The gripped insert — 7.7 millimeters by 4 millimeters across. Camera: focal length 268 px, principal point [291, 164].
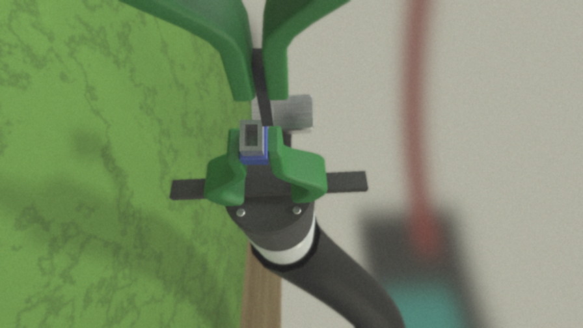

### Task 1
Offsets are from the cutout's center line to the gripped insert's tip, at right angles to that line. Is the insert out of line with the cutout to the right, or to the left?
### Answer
right

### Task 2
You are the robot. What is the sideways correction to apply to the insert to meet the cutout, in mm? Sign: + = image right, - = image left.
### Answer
-7.7 mm

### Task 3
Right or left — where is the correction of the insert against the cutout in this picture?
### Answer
Left

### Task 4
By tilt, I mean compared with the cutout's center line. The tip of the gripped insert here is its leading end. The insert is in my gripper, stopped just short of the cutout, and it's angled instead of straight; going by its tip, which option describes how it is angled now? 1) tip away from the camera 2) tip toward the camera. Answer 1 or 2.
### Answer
2

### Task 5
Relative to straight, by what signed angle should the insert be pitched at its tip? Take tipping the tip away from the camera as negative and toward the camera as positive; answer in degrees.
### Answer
-20°

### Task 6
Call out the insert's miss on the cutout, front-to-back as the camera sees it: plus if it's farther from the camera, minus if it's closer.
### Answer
+2.7 mm

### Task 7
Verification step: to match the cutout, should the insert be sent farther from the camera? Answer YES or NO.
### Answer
NO

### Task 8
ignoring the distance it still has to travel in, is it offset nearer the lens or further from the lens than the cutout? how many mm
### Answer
further from the lens, 2.7 mm
